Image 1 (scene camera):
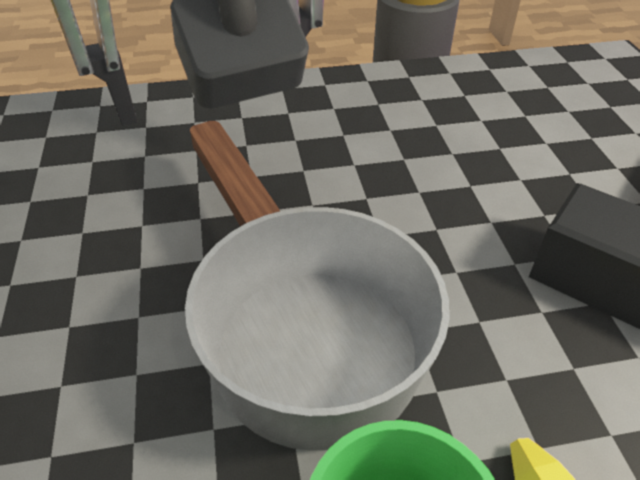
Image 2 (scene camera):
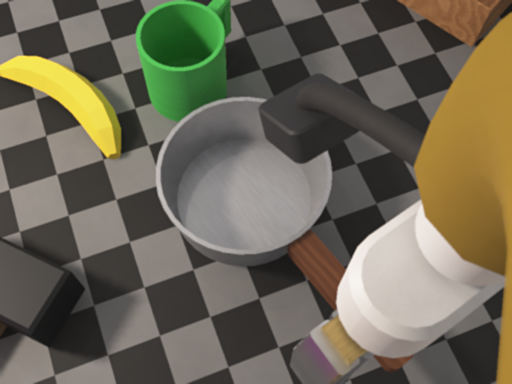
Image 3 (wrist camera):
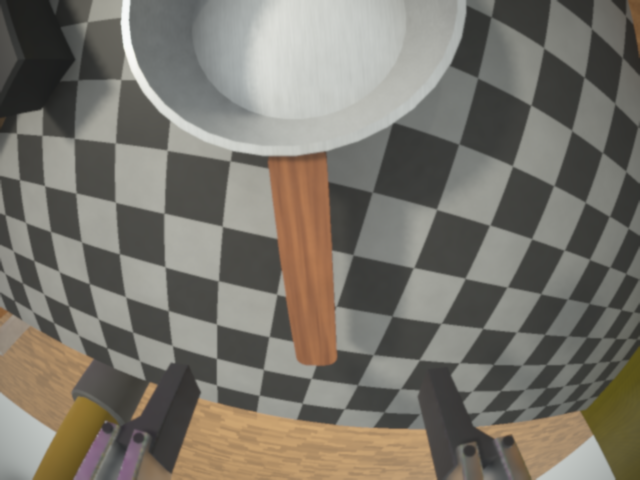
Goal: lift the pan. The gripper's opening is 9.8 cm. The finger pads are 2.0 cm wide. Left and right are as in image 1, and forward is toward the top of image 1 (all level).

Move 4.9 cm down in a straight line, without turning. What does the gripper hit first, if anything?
Nothing
